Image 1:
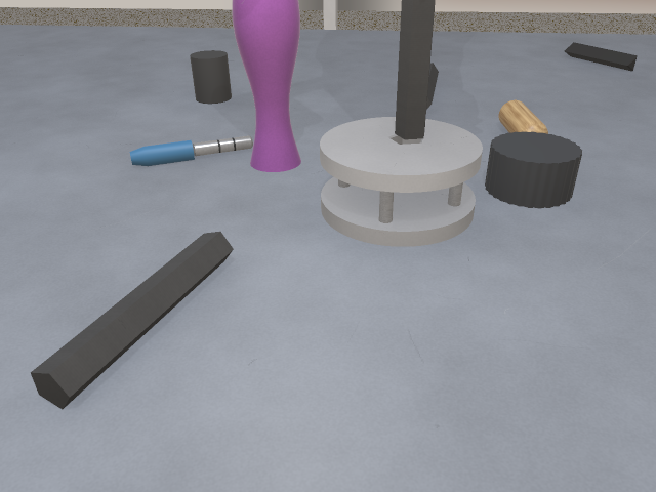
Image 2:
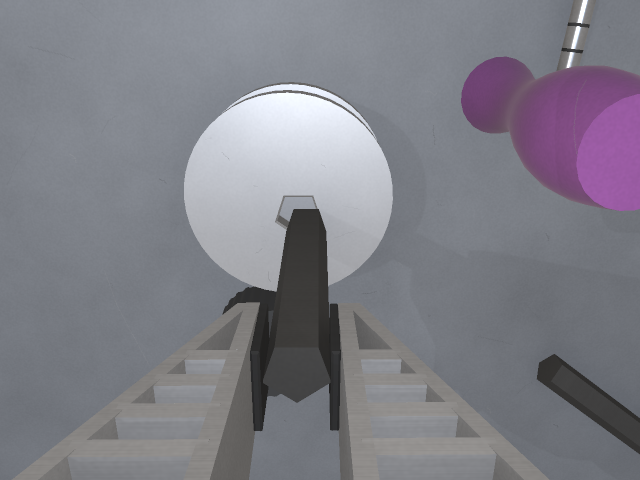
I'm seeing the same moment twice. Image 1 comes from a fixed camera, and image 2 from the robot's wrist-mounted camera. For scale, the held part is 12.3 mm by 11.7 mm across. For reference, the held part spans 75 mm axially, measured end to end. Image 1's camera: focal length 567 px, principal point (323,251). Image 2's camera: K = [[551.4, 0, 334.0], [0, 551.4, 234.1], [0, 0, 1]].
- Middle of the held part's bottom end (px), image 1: (410,134)
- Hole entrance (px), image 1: (407,138)
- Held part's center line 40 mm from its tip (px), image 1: (418,28)
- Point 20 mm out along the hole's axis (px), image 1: (410,87)
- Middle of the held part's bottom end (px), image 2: (306,225)
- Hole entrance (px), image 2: (298,215)
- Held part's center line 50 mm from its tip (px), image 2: (301,304)
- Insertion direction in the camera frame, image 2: [-0.03, -0.36, 0.93]
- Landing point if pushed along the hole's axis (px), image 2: (306,225)
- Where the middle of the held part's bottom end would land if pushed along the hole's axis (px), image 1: (410,135)

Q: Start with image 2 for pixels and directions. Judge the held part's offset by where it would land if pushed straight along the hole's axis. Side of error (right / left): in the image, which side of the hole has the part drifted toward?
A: Right

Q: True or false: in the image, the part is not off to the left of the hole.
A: True

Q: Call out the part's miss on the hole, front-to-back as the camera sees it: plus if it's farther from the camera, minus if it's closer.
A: +3.0 mm

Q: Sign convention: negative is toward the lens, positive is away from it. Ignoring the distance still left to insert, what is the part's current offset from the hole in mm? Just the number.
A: 3.0

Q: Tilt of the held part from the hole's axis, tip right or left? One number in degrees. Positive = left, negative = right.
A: 0.0

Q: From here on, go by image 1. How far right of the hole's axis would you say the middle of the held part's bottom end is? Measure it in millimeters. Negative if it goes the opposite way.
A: 1.5

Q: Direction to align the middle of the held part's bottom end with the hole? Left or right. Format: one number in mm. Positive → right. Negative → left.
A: -1.5
